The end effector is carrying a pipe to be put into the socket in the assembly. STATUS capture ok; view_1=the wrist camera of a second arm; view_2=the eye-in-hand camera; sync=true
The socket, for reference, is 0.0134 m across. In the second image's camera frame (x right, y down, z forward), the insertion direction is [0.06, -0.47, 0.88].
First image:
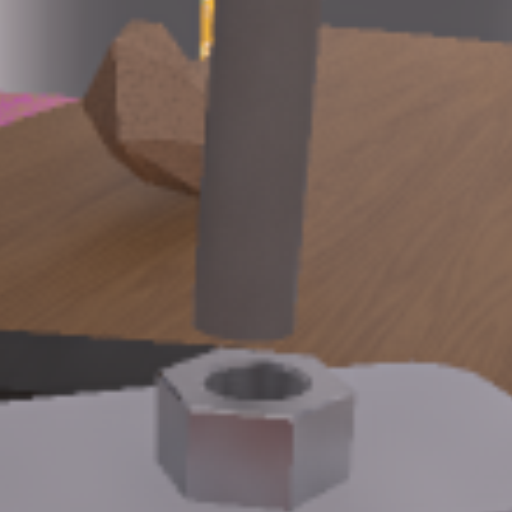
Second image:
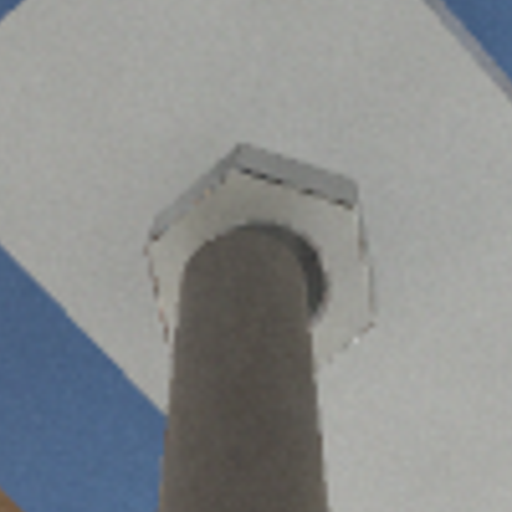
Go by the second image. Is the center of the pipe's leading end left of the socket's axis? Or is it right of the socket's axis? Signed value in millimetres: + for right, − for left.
-1.8
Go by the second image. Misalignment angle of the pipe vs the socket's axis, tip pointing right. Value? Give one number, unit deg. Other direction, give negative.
-3
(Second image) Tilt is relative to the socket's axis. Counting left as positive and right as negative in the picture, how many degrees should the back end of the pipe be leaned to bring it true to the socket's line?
3°
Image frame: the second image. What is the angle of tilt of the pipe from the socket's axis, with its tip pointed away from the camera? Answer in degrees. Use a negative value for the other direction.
0
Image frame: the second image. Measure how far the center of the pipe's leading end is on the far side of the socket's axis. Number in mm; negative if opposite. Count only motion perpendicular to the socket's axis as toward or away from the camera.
-1.1
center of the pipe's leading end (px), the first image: x=243, y=326
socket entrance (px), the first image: x=255, y=379
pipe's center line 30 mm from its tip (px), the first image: x=261, y=90
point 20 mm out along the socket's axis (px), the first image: x=261, y=230
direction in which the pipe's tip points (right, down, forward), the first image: [-0.08, 0.95, 0.31]
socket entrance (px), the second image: x=261, y=284
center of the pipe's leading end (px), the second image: x=242, y=290
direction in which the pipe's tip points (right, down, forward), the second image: [0.01, -0.49, 0.87]
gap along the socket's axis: 7.6 mm
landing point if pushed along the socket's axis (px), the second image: x=246, y=271
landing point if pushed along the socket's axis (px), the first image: x=240, y=382
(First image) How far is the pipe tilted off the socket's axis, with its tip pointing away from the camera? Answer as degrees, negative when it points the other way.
-2
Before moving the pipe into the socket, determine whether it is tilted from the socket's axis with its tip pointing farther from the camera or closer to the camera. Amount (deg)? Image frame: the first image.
closer, 2°
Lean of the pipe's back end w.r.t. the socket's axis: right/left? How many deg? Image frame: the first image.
right, 2°
